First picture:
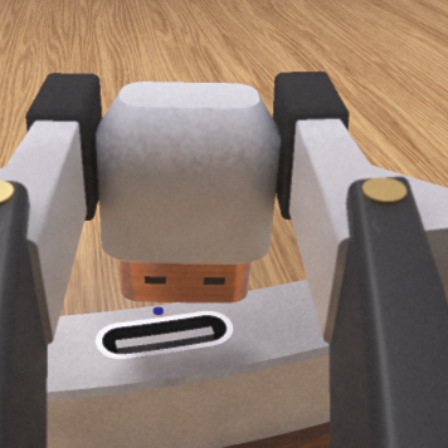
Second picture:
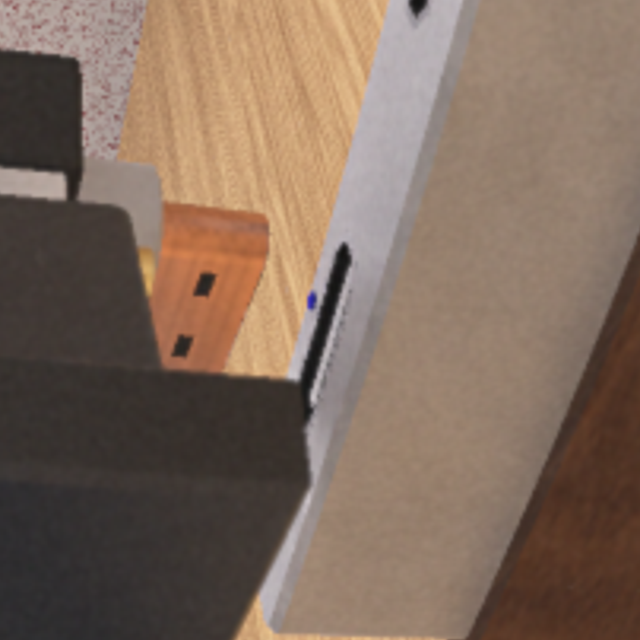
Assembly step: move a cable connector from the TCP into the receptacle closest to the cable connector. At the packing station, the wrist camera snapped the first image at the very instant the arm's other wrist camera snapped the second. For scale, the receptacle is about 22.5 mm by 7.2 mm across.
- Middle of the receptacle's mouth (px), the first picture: (164, 334)
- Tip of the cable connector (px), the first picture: (184, 291)
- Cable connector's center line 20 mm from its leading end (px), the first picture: (186, 196)
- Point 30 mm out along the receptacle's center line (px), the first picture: (160, 198)
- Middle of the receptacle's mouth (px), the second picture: (323, 337)
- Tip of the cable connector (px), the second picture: (241, 297)
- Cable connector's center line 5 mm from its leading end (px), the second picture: (193, 291)
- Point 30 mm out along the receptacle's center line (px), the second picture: (34, 313)
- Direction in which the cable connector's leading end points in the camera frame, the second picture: [0.99, 0.12, 0.11]
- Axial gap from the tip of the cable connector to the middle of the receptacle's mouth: 9.4 mm
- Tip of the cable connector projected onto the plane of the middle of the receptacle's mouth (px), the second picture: (331, 304)
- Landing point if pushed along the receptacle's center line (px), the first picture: (184, 328)

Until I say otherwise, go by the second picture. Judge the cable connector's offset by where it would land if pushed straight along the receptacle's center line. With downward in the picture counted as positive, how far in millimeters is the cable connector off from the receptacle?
-3.4 mm

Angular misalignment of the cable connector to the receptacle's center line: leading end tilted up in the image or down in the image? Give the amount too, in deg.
Down, 1°

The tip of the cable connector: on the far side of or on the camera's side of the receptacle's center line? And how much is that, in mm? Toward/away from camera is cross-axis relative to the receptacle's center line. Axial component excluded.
Camera's side, 1.6 mm

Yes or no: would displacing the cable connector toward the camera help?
No

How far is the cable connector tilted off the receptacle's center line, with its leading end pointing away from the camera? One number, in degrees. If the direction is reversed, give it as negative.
+1

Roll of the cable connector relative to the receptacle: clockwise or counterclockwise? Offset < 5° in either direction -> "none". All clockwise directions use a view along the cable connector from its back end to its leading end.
Clockwise
